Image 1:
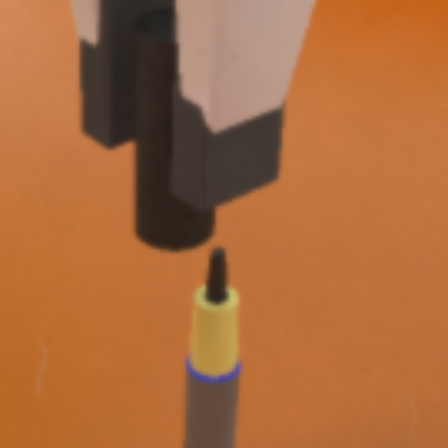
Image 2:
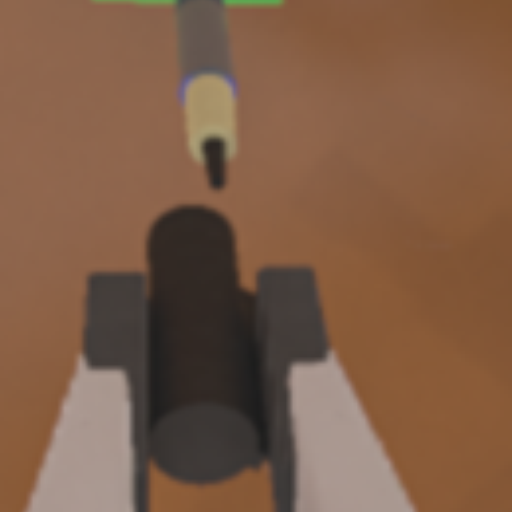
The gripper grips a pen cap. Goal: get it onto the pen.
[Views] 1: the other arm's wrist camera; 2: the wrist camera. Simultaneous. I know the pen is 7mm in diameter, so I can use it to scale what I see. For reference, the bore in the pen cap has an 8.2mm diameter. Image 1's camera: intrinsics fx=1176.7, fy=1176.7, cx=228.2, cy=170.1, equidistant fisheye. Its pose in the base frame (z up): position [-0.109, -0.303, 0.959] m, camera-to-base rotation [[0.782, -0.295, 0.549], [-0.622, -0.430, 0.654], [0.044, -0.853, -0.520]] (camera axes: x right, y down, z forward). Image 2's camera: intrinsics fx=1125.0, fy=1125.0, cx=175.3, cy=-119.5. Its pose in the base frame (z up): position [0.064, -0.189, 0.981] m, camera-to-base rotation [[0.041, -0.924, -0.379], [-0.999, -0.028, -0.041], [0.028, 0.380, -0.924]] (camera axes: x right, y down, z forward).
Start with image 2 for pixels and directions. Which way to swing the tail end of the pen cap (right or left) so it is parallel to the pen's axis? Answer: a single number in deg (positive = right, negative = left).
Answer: 0

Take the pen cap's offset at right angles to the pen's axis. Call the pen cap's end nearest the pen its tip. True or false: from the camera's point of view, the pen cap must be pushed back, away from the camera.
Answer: False

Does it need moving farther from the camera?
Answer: No.

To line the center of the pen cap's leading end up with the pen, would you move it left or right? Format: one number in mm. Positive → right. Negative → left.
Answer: 3.8

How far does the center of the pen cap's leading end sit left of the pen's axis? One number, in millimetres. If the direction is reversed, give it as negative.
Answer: 3.8
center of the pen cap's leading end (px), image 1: [174, 229]
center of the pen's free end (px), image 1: [218, 251]
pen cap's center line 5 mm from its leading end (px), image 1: [174, 198]
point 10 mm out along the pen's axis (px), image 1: [221, 190]
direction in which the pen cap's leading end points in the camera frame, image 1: [-0.04, 0.85, 0.52]
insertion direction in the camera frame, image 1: [-0.04, 0.85, 0.52]
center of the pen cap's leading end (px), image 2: [191, 238]
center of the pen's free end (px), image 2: [217, 183]
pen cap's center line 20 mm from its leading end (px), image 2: [198, 364]
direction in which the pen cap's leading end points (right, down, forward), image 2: [-0.03, -0.38, 0.92]
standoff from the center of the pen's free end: 4.0 mm
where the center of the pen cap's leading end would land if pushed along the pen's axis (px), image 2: [189, 217]
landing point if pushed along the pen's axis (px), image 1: [173, 253]

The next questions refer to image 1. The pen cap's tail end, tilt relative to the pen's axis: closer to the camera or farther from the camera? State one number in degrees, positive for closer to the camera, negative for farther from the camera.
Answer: 0

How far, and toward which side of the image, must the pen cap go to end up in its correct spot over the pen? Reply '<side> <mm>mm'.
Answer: right 6.2mm
